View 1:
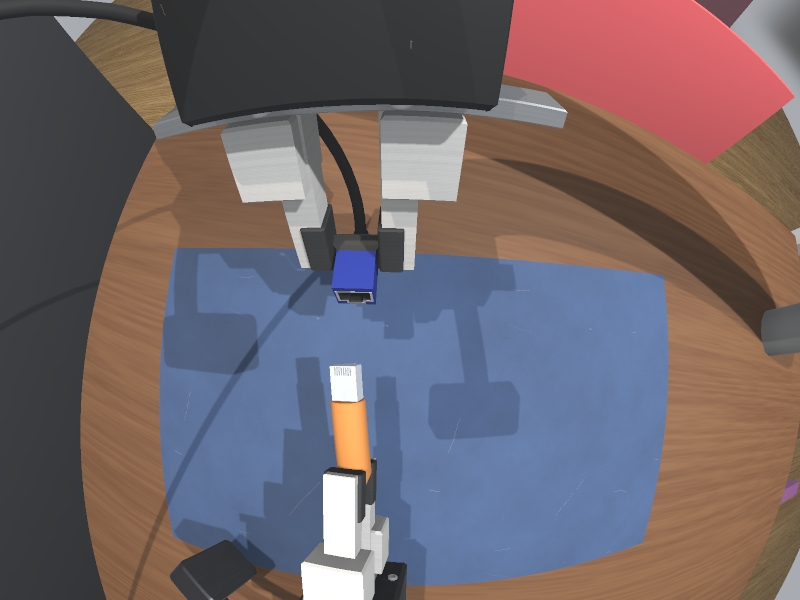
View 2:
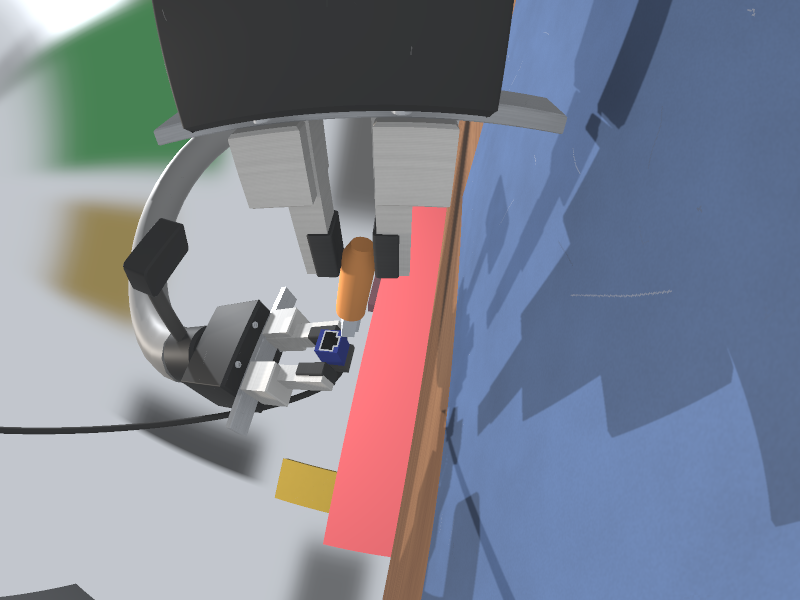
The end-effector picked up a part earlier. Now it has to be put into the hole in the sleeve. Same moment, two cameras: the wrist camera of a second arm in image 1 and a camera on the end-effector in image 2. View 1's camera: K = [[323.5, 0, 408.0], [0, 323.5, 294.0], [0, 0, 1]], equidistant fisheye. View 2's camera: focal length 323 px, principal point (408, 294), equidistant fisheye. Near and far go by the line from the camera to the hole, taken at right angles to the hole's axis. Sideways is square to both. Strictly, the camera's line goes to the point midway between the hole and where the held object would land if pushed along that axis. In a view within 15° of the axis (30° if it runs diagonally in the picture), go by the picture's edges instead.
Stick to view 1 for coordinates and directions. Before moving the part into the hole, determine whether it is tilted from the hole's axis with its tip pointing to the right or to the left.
left
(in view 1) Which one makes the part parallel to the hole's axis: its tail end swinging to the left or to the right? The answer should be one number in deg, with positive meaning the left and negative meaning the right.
8
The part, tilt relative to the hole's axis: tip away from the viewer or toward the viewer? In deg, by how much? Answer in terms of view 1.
18° toward
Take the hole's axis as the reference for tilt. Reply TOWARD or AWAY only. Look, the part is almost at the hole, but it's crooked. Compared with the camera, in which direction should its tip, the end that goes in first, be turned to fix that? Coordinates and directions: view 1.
AWAY
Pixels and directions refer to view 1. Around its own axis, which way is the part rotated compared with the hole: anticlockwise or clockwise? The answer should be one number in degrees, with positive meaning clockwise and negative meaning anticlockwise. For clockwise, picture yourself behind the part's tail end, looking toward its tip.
-15
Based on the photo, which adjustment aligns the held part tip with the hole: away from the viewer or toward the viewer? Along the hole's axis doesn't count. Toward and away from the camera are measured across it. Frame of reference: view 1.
toward
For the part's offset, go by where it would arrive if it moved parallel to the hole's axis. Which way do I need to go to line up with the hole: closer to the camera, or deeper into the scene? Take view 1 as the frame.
Closer to the camera.
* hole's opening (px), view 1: (354, 296)
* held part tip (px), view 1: (345, 364)
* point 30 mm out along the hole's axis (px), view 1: (348, 374)
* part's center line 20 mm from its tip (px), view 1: (348, 411)
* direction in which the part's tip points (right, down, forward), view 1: [-0.05, -1.00, 0.08]
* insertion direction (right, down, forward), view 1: [0.02, -0.91, 0.41]
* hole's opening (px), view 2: (328, 340)
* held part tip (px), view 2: (347, 327)
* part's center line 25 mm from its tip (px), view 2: (352, 296)
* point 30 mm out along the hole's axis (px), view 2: (312, 310)
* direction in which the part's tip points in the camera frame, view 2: [-0.24, 0.65, 0.72]
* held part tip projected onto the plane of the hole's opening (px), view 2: (357, 350)
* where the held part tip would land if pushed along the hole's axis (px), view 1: (349, 313)
